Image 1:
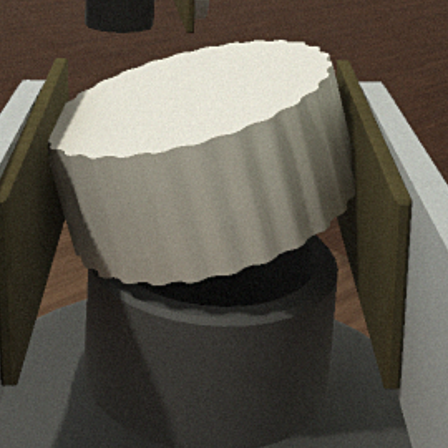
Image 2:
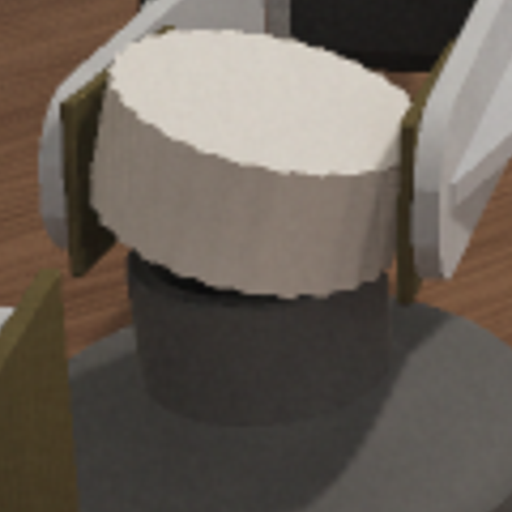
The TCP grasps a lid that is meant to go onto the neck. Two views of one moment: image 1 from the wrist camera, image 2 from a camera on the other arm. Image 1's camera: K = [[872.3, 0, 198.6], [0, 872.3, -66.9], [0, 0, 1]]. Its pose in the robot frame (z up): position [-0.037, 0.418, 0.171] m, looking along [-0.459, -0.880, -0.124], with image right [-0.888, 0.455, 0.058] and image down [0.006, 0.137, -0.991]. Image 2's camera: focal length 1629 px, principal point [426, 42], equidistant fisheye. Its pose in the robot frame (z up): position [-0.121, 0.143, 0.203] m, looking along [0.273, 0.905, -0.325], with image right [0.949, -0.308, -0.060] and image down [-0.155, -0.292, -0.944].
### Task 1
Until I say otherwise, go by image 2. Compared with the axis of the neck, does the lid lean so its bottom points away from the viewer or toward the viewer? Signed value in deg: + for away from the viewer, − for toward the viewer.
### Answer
5

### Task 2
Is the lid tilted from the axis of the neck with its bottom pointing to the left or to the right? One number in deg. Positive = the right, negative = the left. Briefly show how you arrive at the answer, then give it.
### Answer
Bottom at [245, 211]
10 mm back along its center line: [261, 139]
If it were straight, that would be at [236, 135]
The difference has a component of 23.8 px to the right
At about 8.36 px/mm, that's 23.8 / 8.36 = 2.8 mm
Its rear end leans asin(2.8 / 10) = 16° that way, so its bottom points to the left
Answer: -16

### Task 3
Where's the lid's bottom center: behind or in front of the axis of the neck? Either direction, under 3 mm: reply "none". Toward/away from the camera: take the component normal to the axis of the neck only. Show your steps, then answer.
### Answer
Image 2: bottom at [245, 211], neck at [253, 246]
Image 1: bottom at [214, 201], neck at [213, 250]
Let g be the gap along the axis, d the offset away from image 2's camera, and s the offset to the right in image 2
s ≈ -0.5 mm
In image 2 it looks 4.3 mm out along the axis: 0.9 g + 0.43 d = 4.3
In image 1 it looks 6.2 mm out along the axis: 0.89 g - 0.43 d - 0.16 s = 6.2
Solving: g = 5.8 mm, d = -2.2 mm
Answer: none
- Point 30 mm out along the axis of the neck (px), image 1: [227, 28]
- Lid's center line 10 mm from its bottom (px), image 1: [197, 131]
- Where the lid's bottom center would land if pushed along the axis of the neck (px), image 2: [250, 254]
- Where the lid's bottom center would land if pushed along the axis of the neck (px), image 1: [212, 242]
